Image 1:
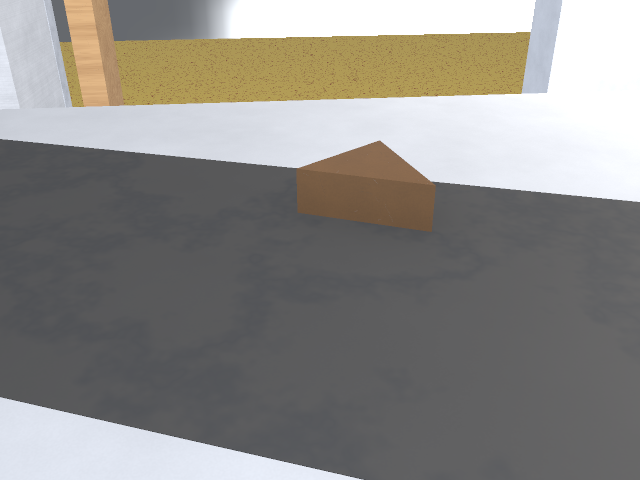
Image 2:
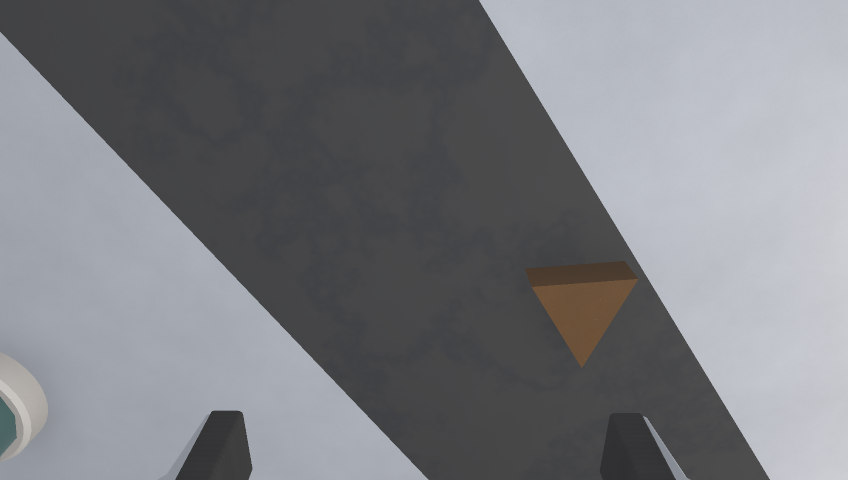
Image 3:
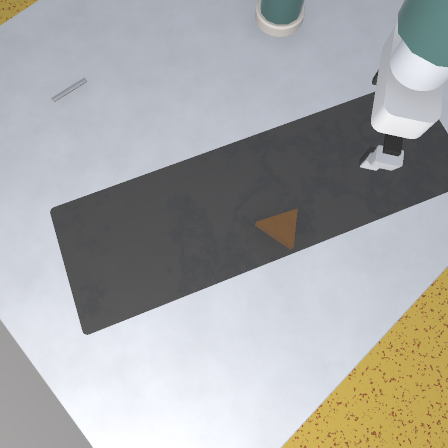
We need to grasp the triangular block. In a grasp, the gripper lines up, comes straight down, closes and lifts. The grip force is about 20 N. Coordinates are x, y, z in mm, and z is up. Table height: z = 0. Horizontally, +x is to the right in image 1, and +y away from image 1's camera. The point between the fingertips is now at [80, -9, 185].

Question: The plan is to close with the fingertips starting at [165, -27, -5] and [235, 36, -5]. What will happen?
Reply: A finger hits the table on the way in.
